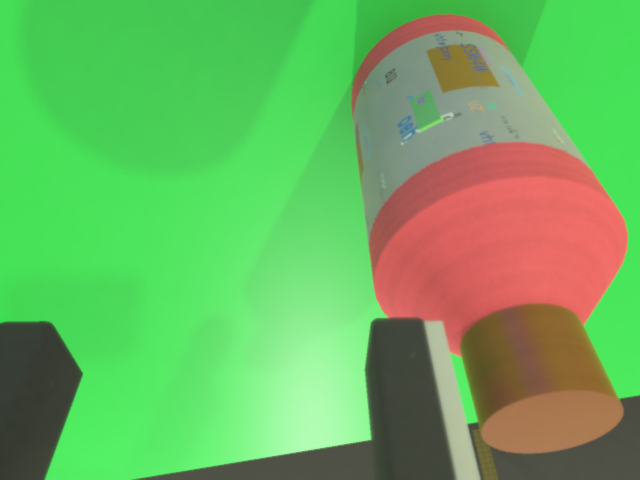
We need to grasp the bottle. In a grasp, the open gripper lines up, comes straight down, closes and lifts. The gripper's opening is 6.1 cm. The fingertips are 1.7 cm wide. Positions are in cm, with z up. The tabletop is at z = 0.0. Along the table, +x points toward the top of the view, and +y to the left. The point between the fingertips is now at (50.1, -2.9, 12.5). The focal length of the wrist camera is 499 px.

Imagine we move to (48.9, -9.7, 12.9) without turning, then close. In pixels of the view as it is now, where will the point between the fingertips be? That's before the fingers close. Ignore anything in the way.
(537, 389)

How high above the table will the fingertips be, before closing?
12.9 cm

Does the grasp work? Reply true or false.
true
